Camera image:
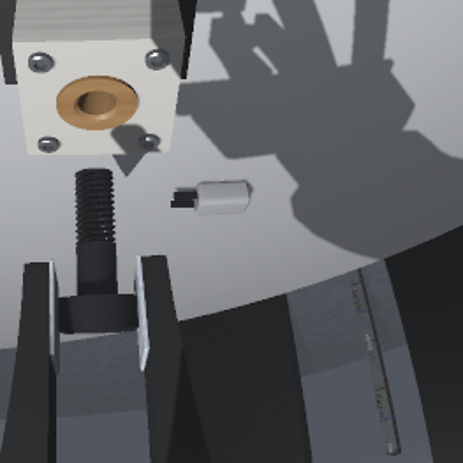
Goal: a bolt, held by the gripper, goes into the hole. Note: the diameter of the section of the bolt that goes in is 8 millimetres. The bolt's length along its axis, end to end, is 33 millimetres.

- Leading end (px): [93, 172]
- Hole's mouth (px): [97, 106]
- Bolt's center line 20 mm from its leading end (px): [96, 269]
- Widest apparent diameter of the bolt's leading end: 38 px
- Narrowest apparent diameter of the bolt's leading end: 10 px
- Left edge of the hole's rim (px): [77, 106]
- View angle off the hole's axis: 50 degrees
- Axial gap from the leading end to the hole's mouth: 18 mm
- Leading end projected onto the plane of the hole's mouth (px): [92, 105]

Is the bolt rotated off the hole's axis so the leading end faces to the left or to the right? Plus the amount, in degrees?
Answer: 1 degree left

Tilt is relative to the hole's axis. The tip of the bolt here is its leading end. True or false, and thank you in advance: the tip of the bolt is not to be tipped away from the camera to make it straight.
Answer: False

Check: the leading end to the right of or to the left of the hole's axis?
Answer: Left

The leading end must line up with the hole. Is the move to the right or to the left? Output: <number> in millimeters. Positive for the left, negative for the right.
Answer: -1
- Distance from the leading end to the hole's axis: 1 mm
